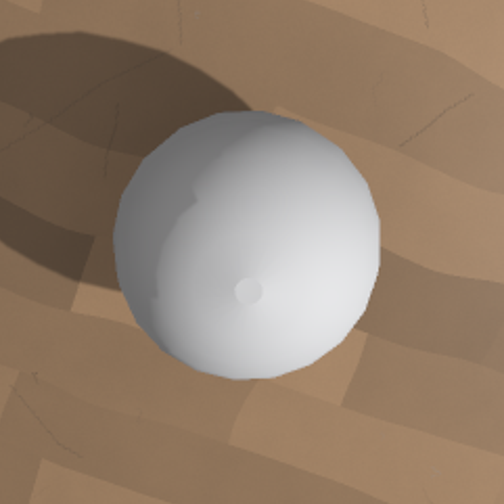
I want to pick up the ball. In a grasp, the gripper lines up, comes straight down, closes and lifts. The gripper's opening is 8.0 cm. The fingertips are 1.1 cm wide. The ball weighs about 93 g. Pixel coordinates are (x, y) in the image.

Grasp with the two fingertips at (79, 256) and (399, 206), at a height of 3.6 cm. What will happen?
It's held firmly, and lifts cleanly.
